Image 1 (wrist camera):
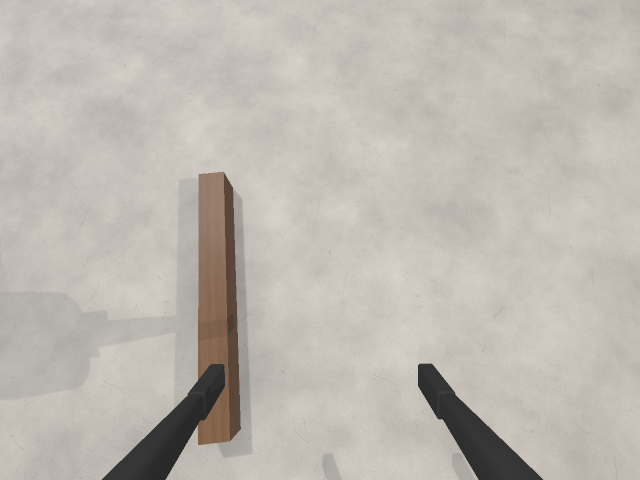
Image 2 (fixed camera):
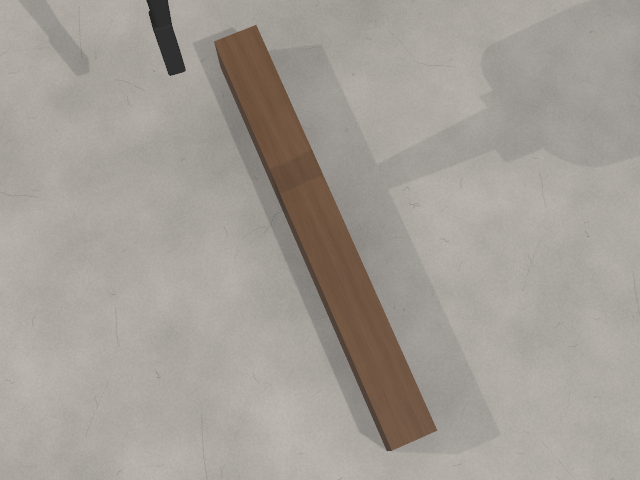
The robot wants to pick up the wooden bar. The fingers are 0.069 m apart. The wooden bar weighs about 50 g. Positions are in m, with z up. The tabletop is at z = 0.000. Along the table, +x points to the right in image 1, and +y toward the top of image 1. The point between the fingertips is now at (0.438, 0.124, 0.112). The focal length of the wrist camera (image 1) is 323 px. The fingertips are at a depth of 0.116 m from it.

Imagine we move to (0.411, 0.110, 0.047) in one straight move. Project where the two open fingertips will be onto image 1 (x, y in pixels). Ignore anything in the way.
(207, 390) and (335, 390)

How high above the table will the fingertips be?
0.047 m

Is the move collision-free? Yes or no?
Yes
